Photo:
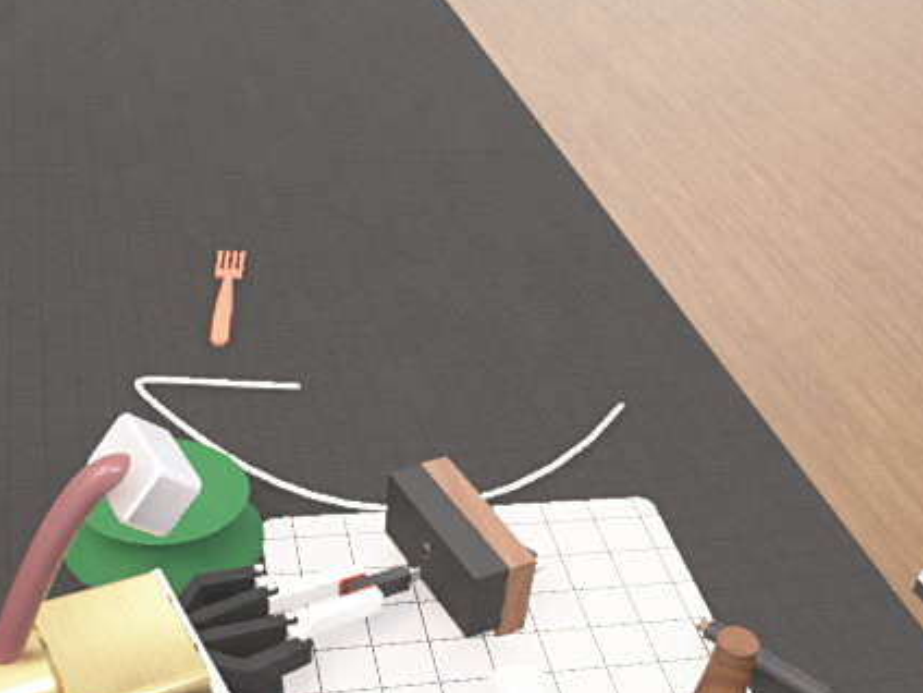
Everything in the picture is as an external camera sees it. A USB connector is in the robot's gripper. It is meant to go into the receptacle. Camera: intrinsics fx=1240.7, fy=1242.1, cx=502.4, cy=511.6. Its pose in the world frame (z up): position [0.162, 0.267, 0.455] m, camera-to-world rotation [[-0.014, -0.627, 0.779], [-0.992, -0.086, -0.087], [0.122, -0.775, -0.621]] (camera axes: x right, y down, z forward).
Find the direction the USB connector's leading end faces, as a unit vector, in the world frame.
[0.51, -0.86, 0.00]
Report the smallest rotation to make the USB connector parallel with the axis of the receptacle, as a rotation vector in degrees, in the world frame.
[0, 0, 0]
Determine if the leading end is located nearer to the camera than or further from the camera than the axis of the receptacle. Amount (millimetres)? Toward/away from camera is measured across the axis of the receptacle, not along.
Hard to tell from this view: probably between 12.0 mm nearer and 0.0 mm. A closer look or another angle would help.
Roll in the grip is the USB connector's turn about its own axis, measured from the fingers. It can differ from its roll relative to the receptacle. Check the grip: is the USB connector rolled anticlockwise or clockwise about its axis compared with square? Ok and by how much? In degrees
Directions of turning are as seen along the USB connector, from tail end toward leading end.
Hard to tell from this view: somewhere between 32° clockwise and 31° anticlockwise. I'd look again from closer, or from another side.
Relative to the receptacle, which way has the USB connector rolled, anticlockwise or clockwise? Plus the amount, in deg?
Can't tell exactly from this view: probably between 21° clockwise and 42° anticlockwise. A closer look or another angle would help.
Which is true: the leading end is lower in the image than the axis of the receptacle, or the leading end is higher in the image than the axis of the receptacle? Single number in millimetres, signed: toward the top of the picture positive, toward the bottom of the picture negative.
-10.7
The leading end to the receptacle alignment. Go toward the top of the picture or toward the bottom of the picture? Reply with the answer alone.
up
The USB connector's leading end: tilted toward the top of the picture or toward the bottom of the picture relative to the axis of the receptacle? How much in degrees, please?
0°
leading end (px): (419, 573)
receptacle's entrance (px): (426, 550)
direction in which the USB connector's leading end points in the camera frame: [0.85, -0.24, 0.47]
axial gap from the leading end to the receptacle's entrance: 12.0 mm
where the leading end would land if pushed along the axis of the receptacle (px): (439, 567)
